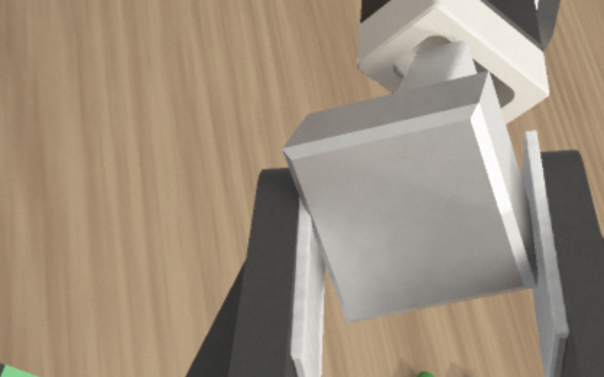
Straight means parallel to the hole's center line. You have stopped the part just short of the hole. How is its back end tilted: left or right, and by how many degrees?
Left, 9°
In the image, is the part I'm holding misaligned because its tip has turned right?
Yes
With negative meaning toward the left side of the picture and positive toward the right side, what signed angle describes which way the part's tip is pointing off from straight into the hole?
+9°
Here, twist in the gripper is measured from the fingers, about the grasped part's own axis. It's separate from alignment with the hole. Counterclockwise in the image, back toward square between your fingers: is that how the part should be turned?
No
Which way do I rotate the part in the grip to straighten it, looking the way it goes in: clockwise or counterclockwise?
clockwise
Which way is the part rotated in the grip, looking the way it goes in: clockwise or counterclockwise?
counterclockwise
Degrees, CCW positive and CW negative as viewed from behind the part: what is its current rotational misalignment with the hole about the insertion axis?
-25°
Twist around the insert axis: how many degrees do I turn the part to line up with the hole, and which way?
25°, counterclockwise
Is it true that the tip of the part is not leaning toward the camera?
Yes
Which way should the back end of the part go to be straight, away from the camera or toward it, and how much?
Away from the camera, 23 degrees.
